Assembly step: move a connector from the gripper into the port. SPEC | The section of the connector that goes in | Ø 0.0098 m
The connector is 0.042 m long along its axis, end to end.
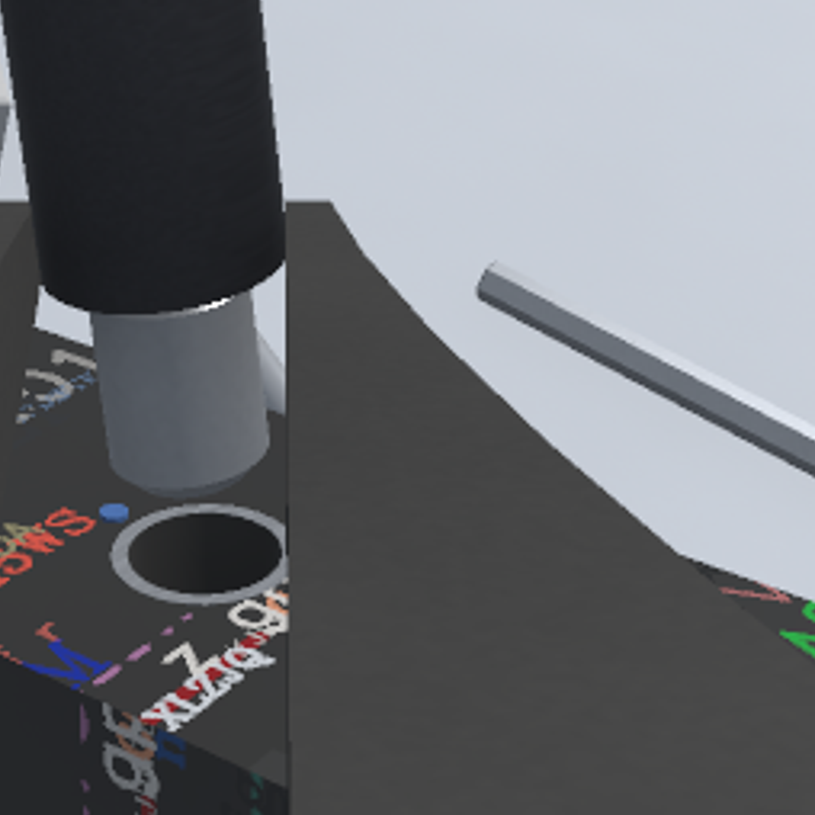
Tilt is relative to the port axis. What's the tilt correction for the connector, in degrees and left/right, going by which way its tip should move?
6° left
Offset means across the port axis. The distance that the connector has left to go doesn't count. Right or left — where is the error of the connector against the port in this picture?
Left
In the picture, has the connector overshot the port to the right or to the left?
It has overshot to the left.
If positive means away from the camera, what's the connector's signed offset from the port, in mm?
-9 mm
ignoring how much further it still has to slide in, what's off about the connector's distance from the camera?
it's too close
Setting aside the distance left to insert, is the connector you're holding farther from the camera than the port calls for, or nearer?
Nearer
